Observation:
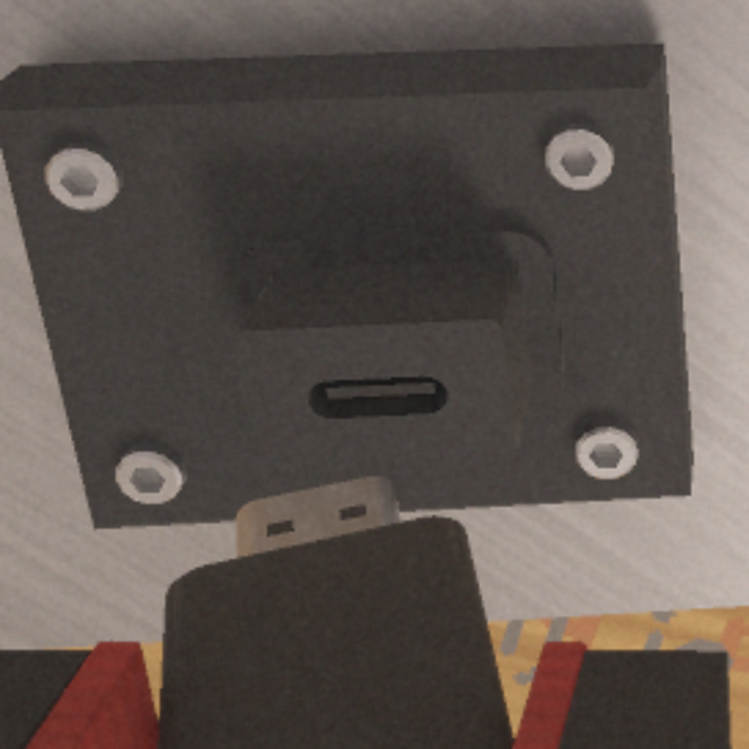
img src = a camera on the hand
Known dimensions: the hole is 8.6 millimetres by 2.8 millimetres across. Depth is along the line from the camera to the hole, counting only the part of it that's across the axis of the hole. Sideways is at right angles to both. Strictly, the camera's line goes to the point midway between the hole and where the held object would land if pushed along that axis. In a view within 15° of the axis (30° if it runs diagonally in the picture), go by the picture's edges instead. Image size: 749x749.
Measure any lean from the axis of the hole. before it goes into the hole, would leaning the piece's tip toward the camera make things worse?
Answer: no

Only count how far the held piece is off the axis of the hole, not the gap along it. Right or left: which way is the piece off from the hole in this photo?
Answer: It's off to the left.

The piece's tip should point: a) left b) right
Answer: b

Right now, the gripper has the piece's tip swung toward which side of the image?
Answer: Left

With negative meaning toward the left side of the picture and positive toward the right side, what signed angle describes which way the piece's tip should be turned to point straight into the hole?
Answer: +16°
